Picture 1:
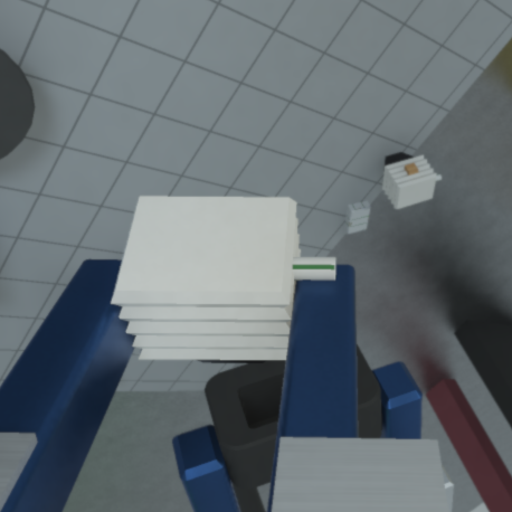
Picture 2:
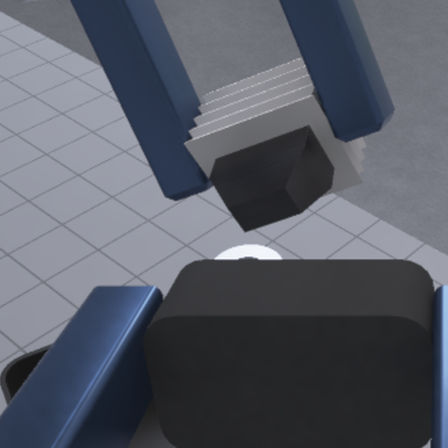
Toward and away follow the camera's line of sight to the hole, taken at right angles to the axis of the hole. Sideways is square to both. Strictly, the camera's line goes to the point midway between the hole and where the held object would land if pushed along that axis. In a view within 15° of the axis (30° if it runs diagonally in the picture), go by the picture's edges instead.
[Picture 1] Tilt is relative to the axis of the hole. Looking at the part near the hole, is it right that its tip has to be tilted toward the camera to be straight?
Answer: Yes
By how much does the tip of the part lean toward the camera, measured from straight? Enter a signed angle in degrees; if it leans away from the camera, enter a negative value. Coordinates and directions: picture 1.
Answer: -12.8°
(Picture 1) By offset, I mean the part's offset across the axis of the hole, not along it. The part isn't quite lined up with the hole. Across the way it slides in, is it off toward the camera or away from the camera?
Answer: toward
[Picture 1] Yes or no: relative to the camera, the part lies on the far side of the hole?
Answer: No
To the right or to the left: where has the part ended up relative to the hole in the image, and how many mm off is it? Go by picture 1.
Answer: To the left, 11.0 mm
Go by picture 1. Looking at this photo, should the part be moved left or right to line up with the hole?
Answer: It should be moved right.
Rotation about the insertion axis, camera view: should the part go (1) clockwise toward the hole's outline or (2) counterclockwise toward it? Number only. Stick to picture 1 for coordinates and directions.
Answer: 2
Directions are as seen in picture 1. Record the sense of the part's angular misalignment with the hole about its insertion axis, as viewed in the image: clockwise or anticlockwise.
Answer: clockwise
